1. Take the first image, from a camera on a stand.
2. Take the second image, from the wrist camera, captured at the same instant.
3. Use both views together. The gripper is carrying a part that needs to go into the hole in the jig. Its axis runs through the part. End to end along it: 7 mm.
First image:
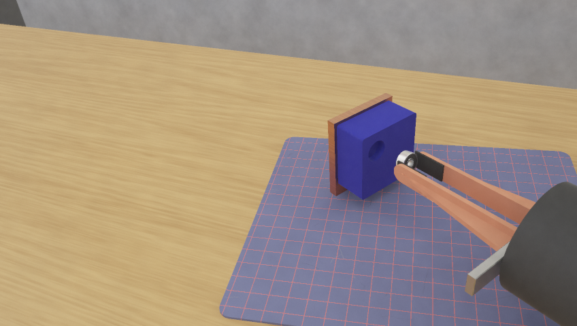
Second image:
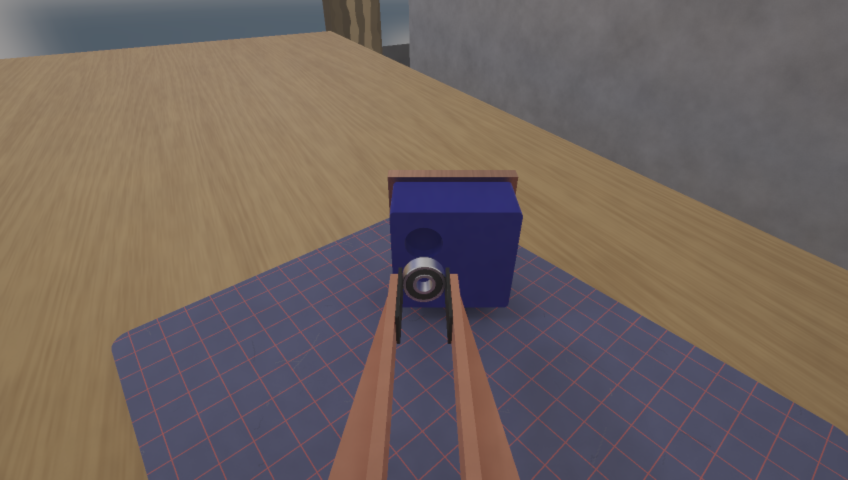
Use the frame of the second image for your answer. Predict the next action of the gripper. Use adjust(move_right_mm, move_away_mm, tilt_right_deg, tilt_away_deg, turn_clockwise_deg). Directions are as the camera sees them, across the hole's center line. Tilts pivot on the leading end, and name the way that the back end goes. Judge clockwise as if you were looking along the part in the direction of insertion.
adjust(0.0, 4.7, -2, 7, 0)
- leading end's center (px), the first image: (403, 161)
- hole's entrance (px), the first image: (376, 151)
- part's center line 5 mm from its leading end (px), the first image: (408, 163)
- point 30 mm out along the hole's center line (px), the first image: (403, 166)
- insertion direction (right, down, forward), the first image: [-0.61, -0.42, 0.67]
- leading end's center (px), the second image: (423, 275)
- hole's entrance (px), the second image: (423, 243)
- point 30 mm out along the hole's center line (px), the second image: (423, 284)
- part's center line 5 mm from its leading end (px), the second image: (424, 281)
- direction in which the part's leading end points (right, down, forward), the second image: [-0.04, -0.48, 0.88]
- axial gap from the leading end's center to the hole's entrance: 30 mm
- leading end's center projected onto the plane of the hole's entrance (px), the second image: (423, 236)
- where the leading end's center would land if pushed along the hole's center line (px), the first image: (376, 146)
